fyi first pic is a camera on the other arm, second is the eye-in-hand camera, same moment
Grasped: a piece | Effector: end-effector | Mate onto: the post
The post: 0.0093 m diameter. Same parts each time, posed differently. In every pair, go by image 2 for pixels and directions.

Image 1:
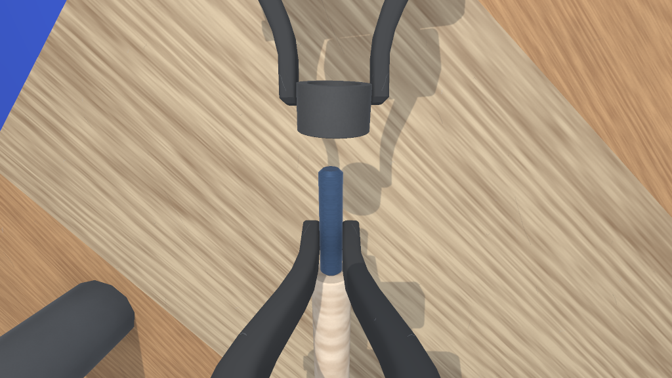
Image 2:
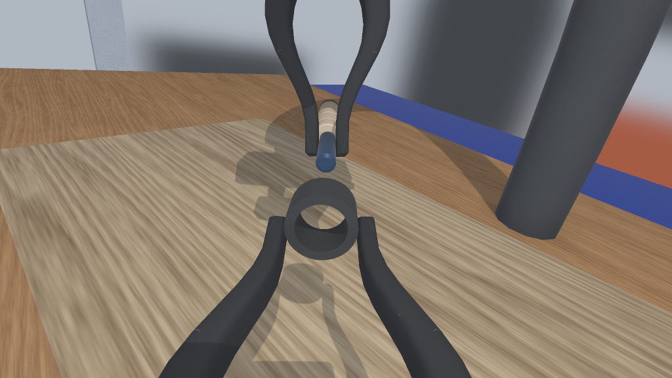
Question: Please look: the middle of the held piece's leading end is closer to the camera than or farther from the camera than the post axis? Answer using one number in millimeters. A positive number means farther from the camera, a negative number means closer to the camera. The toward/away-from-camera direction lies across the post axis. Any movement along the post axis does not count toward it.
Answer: 16.9

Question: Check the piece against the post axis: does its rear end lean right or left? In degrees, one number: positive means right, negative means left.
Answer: -1

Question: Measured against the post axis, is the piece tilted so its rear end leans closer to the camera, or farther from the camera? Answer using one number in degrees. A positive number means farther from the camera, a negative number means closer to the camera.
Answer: 0
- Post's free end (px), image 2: x=325, y=164

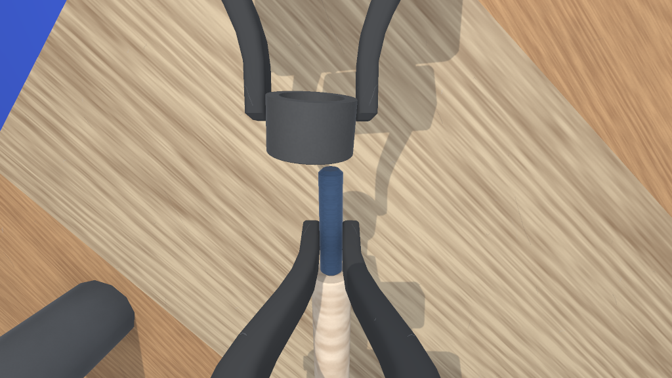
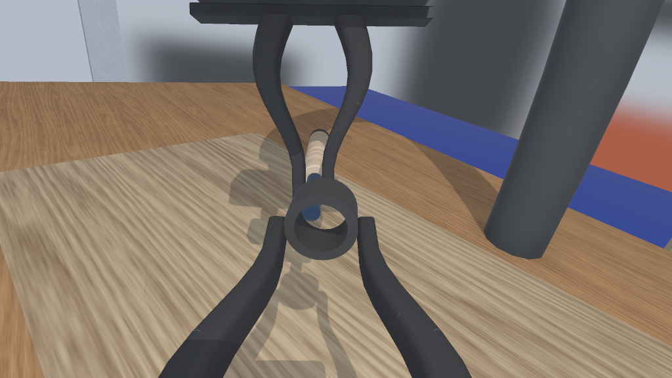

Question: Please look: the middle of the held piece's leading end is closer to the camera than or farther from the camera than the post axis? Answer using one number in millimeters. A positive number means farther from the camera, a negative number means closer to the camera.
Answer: -7.9

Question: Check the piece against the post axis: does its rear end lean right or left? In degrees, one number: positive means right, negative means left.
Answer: -4
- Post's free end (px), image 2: x=310, y=214

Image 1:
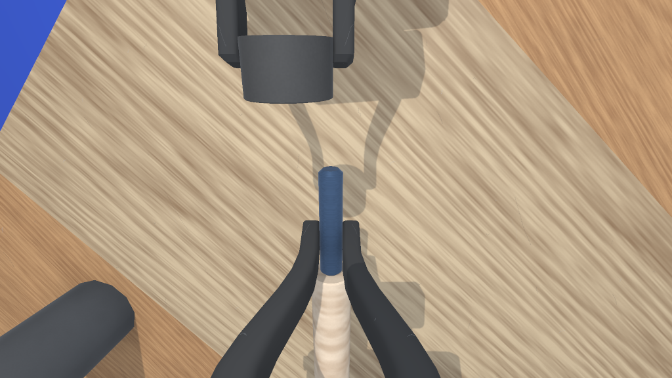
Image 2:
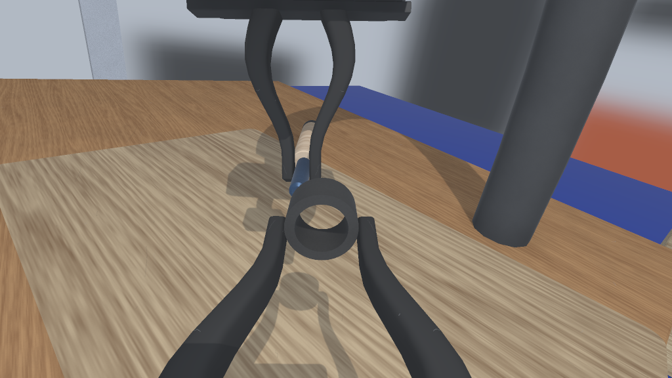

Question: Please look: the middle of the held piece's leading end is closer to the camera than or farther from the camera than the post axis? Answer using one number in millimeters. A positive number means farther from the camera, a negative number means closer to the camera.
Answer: -5.4

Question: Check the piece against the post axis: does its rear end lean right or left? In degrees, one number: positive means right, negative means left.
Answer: 0

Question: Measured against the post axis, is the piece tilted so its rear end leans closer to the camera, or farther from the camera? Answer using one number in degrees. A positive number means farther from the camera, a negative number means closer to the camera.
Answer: 0
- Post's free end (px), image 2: x=297, y=191

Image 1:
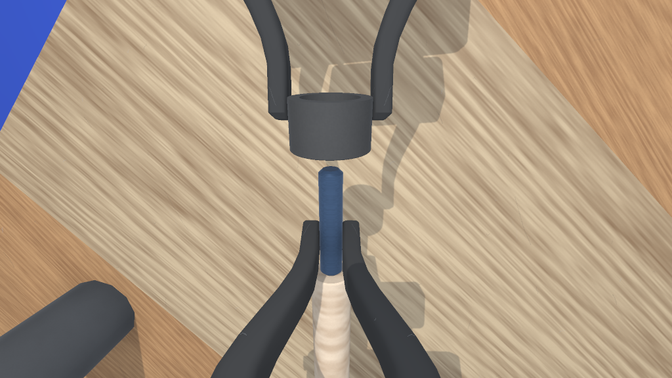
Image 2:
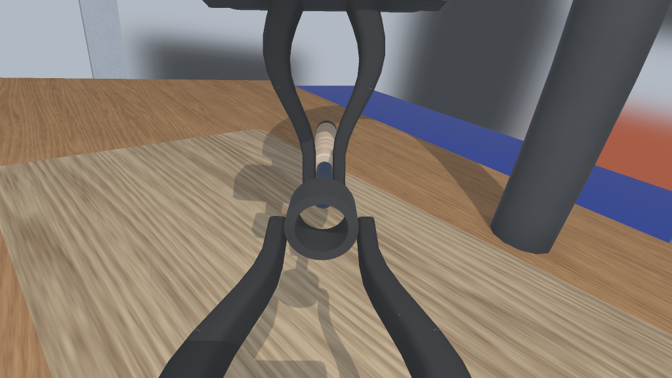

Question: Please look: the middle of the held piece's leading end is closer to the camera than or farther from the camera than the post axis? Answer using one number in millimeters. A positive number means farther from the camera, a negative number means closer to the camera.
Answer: 0.0

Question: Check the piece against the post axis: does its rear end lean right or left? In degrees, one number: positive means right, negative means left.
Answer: 0

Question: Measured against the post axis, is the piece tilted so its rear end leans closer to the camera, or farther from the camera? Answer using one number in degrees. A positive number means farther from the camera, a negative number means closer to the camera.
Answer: 0
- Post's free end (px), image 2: x=322, y=201
